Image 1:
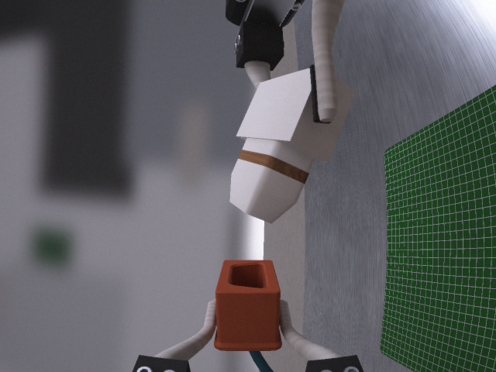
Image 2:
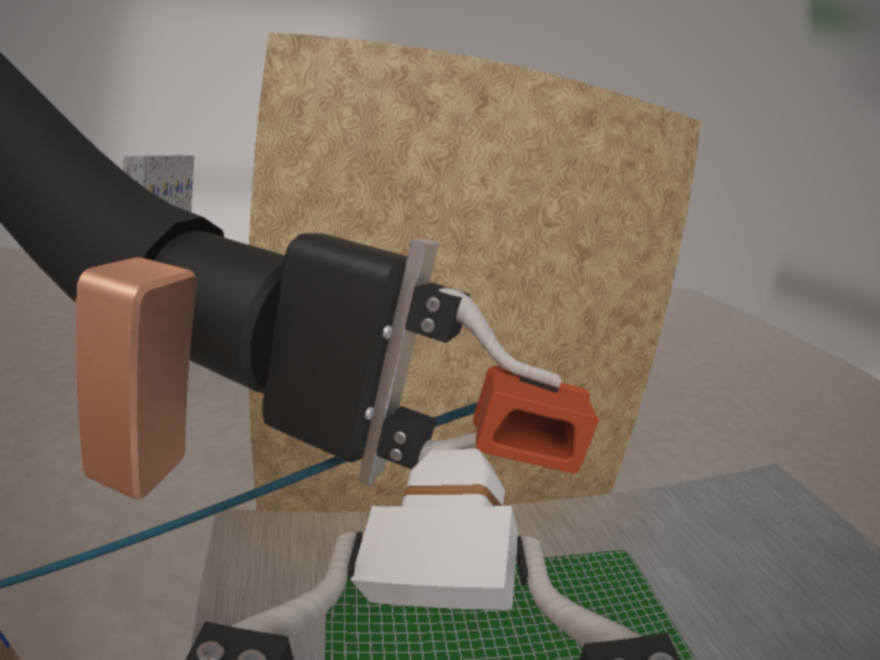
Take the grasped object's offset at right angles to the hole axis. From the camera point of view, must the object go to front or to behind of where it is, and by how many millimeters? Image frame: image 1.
To behind, 27.6 mm
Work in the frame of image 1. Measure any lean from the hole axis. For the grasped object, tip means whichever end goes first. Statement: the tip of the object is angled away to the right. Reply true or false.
false
